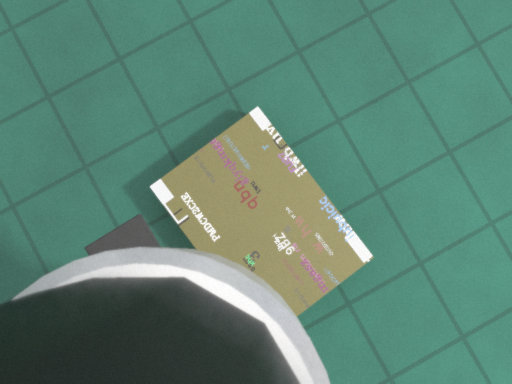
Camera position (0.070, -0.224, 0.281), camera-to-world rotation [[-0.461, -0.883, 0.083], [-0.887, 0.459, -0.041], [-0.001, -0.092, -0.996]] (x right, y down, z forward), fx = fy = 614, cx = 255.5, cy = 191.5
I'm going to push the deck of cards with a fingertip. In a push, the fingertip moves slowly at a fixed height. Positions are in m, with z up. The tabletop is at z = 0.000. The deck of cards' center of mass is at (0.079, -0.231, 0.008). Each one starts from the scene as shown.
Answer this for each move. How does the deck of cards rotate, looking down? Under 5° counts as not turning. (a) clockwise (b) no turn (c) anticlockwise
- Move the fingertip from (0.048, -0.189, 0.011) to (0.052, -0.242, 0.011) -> c
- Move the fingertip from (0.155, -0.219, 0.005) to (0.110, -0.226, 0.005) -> b
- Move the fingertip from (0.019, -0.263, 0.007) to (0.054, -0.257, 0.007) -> c
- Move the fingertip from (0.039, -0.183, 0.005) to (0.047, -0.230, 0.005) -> c
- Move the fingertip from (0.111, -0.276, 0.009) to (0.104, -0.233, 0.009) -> c
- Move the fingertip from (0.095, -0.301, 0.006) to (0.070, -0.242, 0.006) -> a
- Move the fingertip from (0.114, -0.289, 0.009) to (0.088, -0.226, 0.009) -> c
